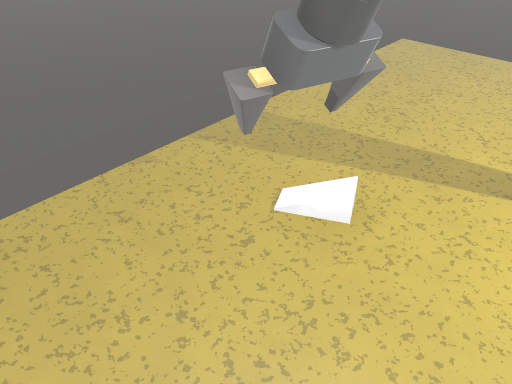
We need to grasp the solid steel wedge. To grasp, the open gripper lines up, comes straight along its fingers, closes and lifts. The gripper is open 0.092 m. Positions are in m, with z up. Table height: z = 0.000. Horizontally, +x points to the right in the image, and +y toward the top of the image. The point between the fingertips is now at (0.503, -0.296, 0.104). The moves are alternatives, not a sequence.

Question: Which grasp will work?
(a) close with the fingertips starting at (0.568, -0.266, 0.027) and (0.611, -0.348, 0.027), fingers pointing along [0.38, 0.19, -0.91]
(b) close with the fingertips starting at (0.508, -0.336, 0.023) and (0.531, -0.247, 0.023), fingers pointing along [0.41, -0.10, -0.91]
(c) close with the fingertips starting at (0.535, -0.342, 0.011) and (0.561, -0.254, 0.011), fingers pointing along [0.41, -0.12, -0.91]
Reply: (c)
